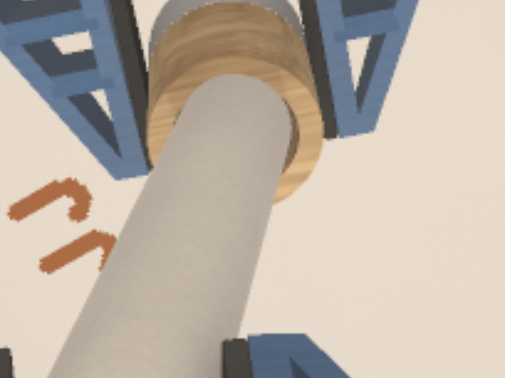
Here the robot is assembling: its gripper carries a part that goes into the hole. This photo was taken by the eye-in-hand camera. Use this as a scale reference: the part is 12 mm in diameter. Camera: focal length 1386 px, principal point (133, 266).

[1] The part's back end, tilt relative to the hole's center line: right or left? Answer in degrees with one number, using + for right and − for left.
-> -9

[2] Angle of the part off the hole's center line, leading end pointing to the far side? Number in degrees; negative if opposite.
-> +9

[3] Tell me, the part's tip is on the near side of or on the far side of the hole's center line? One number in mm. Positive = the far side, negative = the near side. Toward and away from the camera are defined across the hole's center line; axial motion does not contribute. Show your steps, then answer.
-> Leading end at (235, 127), hole at (235, 138)
Gap along the axis ≈ 1.5 mm
Pushed straight in, it lands at (235, 121)
Its miss has a component of 17.1 px to the near side
Scale that way ≈ 8.21 px/mm
Offset = 17.1 / 8.21 = 2.1 mm
Final answer: -2.1

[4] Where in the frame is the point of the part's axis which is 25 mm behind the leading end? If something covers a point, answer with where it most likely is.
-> (201, 217)

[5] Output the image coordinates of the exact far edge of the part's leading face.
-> (239, 179)

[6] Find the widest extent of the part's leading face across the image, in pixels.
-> 111

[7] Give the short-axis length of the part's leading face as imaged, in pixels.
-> 104

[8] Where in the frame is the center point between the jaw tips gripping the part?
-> (117, 371)

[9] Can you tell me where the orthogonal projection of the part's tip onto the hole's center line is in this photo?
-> (235, 145)

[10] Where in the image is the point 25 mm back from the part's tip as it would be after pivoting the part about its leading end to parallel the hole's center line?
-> (247, 253)
